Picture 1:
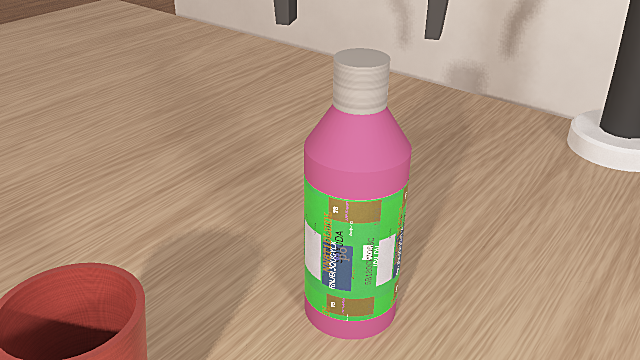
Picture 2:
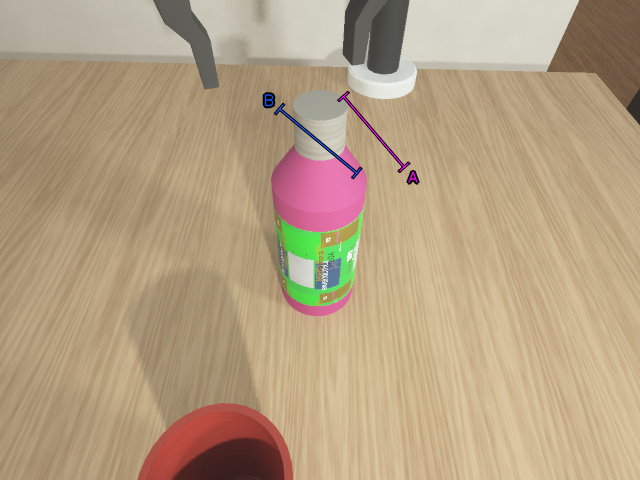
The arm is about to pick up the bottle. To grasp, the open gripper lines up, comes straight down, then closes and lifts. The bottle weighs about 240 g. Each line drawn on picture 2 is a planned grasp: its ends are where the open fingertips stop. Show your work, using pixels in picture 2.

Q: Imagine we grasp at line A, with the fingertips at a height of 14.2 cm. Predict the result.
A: Open fingertips: (343, 96) and (404, 167)
Way in: clear.
Between the pads: nothing. They close 1.0 cm to the side of it.
Answer: The fingers miss it, and close on air.
